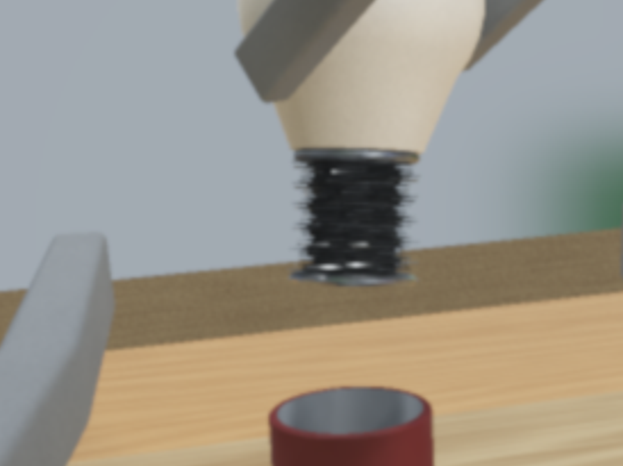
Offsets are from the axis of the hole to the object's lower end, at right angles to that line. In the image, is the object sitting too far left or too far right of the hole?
Right
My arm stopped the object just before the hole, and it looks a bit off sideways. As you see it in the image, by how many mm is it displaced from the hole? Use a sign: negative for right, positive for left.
-2 mm
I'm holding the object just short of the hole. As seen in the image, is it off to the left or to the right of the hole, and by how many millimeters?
To the right, 2 mm
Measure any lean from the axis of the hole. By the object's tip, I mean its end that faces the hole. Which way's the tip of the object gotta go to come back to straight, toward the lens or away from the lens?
Away
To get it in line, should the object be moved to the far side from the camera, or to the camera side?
To the camera side, 18 mm.
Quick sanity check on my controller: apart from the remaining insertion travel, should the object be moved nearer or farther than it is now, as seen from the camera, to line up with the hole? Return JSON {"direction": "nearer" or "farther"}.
{"direction": "nearer"}
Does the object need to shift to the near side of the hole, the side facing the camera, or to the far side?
near
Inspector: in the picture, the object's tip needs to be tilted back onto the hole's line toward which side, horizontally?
Right
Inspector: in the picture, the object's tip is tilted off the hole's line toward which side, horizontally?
Left
